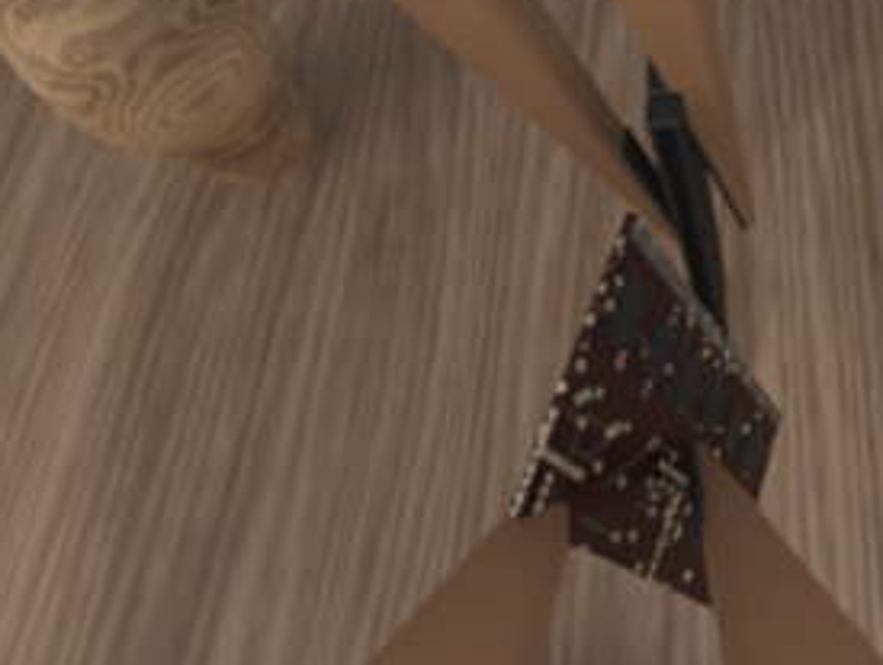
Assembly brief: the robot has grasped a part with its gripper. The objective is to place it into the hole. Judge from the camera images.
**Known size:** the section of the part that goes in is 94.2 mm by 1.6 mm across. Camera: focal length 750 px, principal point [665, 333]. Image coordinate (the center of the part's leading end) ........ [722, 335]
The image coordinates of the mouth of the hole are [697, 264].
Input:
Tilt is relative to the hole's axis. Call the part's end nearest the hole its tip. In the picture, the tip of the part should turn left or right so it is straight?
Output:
left
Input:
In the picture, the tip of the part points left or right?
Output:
right
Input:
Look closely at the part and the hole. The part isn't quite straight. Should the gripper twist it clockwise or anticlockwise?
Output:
clockwise
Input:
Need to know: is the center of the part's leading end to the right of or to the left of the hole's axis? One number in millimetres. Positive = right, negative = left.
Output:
5.3
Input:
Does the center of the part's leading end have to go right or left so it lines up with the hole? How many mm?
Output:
left, 5.3 mm
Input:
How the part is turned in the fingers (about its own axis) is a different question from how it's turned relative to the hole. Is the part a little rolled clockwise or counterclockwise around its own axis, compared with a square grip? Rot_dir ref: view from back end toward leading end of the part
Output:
counterclockwise
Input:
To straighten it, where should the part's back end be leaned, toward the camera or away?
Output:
It should be leaned toward the camera.
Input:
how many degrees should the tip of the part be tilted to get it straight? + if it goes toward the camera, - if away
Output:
-2°
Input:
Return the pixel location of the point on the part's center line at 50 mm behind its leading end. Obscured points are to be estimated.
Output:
[651, 558]
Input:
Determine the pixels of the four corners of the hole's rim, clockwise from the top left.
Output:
[657, 134], [674, 133], [722, 344], [711, 345]
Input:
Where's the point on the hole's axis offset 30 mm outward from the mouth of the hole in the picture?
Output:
[698, 383]
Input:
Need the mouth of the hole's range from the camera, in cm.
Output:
17.8 cm
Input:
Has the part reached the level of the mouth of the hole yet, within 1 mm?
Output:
no
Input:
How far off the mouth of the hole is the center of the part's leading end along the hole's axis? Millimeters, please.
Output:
19.5 mm
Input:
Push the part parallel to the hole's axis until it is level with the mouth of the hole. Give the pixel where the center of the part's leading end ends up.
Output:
[720, 259]
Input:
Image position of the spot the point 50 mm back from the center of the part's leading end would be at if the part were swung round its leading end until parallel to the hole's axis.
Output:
[728, 570]
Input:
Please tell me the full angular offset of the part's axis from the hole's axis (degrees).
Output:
18°
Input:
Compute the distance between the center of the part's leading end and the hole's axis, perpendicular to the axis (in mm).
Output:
5.7 mm
